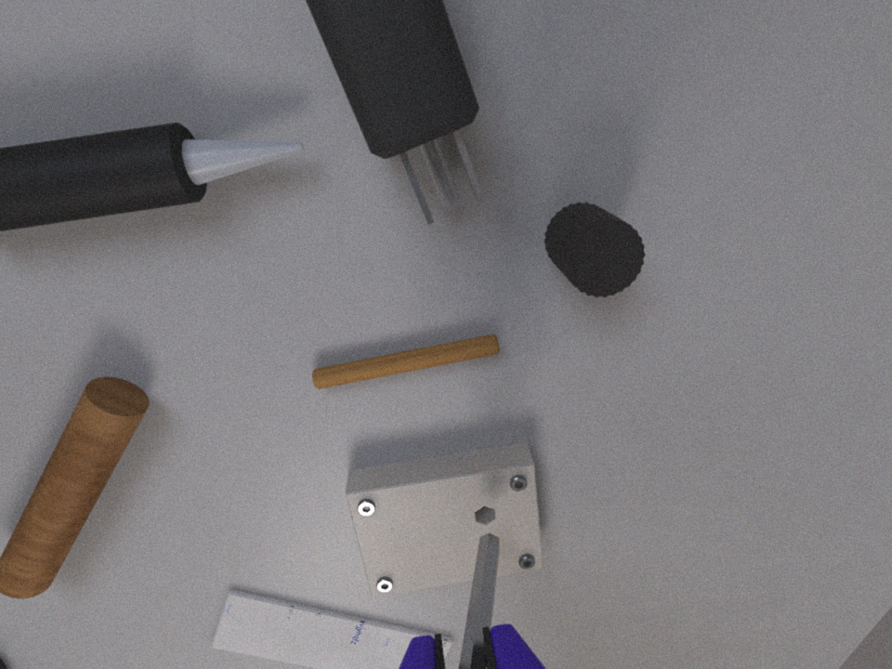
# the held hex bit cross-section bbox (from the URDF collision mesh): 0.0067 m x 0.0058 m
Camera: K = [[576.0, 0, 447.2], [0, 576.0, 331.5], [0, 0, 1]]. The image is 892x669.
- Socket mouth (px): (485, 515)
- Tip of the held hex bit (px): (490, 541)
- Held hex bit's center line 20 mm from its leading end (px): (483, 592)
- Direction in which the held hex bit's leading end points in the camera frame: [0.16, -0.34, 0.93]
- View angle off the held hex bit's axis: 40°
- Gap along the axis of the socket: 11.1 mm
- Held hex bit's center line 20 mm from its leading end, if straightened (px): (500, 595)
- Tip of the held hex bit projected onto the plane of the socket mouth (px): (485, 515)
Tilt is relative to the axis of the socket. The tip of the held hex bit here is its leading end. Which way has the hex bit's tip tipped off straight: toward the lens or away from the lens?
Away from the lens, by 5°.
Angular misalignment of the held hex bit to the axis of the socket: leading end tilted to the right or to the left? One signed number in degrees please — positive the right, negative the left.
13
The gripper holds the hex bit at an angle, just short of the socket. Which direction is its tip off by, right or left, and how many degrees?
Right, 13 degrees
